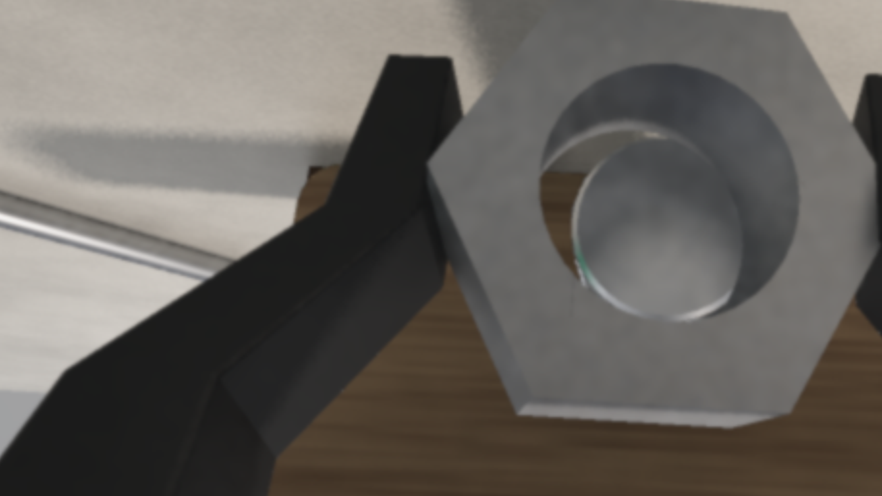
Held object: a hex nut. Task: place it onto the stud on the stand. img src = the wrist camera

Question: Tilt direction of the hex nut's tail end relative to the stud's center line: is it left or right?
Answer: Right
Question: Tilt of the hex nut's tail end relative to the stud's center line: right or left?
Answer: Right
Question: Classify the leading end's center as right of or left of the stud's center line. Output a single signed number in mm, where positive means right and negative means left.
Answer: -3.2
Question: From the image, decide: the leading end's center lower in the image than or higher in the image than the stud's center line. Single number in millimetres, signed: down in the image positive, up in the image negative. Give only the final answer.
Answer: 3.5
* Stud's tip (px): (667, 223)
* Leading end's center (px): (634, 236)
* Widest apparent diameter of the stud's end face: 181 px
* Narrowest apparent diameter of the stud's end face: 175 px
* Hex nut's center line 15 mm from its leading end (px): (666, 193)
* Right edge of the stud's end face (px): (757, 223)
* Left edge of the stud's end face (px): (577, 223)
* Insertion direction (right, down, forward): [0.00, 0.40, 0.92]
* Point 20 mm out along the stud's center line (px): (672, 161)
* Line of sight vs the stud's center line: 14.8 deg
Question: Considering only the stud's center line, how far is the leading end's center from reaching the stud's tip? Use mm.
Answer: Hard to tell when looking along the axis: roughly 1 to 13 mm. A side view would settle it.
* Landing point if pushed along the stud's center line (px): (635, 258)
